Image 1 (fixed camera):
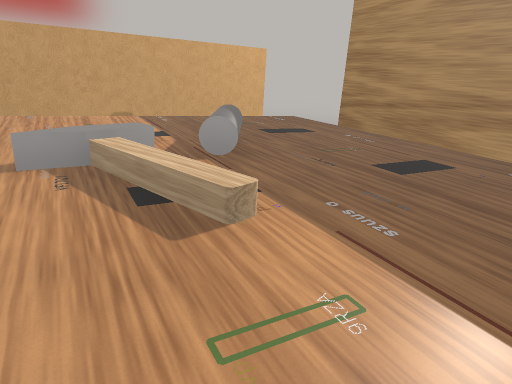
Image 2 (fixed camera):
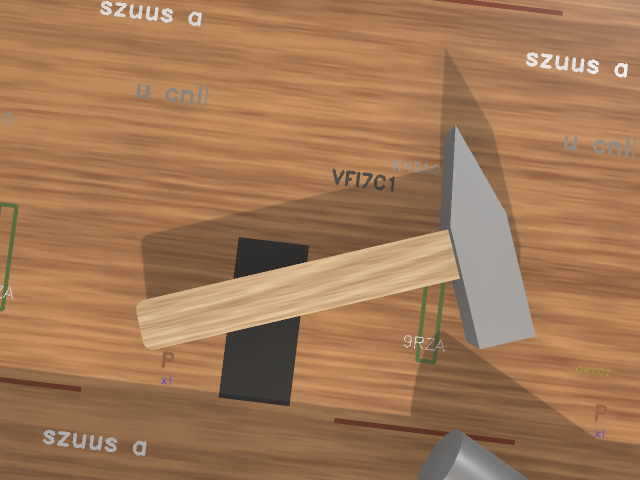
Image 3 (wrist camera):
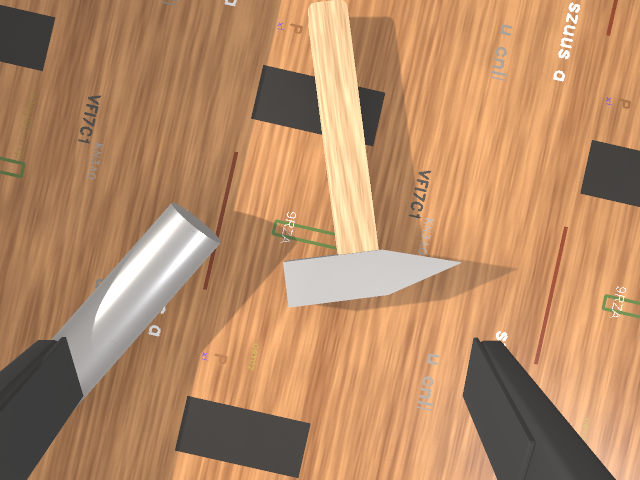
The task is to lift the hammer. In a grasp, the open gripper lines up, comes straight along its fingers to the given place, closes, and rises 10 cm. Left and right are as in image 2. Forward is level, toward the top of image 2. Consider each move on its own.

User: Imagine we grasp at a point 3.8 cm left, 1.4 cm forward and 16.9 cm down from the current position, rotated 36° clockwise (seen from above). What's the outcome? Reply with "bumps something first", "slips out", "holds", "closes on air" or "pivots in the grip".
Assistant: bumps something first

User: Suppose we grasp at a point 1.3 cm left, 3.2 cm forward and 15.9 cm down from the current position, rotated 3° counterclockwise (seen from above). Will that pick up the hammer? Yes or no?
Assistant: No

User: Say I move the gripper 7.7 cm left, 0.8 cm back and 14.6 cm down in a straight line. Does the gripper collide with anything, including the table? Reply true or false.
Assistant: false

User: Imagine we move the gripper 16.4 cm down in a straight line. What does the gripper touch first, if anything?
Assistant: The hammer

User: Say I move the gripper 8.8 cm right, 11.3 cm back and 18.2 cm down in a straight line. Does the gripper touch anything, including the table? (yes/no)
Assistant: yes
